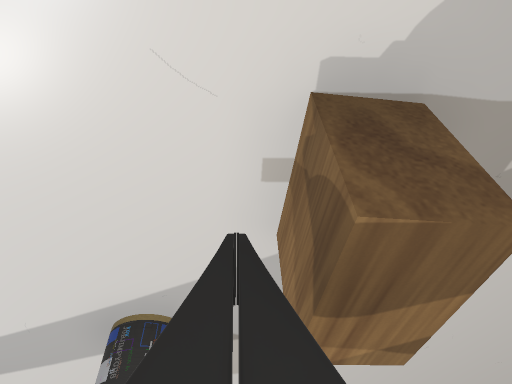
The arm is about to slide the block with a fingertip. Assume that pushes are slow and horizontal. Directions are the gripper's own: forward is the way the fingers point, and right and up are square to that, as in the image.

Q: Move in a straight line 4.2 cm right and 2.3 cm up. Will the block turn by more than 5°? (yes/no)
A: yes

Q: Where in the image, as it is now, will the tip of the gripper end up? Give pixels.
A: (357, 193)

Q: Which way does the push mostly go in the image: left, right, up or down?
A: right

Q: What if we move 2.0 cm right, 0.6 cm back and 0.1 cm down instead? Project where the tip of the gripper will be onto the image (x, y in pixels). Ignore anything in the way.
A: (289, 252)

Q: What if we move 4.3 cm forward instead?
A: (235, 170)

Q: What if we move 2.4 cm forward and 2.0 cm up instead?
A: (236, 158)

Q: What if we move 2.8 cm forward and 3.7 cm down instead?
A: (236, 243)
